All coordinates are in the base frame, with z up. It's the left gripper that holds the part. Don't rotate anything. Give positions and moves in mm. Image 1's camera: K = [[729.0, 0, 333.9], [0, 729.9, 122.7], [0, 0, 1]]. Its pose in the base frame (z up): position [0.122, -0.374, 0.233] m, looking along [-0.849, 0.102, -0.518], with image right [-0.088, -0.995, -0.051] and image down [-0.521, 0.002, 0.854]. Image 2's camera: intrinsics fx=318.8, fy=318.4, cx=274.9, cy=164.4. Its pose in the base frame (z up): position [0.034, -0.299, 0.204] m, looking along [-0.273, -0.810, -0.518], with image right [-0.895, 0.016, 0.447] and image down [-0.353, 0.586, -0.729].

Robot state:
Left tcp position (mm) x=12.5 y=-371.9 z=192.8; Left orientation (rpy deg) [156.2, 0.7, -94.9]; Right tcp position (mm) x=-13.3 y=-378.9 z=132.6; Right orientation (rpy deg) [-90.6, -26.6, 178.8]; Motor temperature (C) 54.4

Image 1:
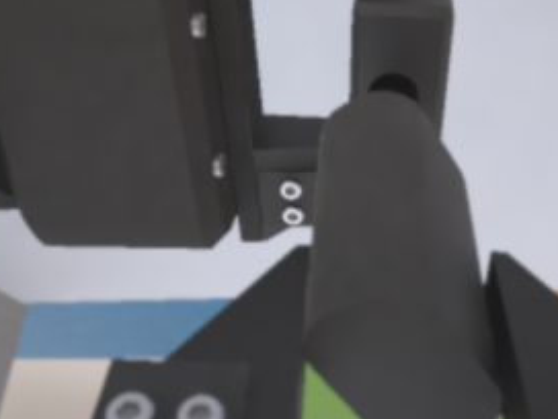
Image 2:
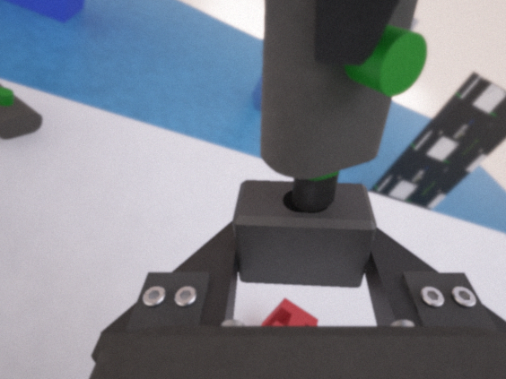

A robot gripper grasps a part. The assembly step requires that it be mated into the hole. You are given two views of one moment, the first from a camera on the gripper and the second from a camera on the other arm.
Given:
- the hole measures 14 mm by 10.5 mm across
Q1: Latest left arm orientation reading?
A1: [156.2, 0.7, -94.9]
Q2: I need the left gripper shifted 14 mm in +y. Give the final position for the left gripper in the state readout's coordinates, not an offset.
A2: x=12.5 y=-357.9 z=192.8
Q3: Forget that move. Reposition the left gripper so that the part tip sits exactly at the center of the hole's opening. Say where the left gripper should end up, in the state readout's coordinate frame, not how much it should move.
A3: x=14.1 y=-372.0 z=191.4
